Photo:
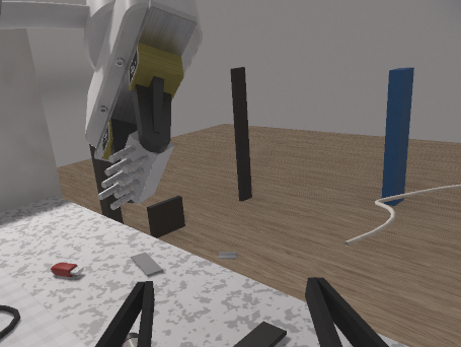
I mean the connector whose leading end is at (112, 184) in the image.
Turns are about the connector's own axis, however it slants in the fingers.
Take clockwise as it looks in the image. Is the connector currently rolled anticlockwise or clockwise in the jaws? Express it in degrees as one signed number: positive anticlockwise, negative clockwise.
7
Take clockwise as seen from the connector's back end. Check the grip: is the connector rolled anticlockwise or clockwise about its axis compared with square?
clockwise
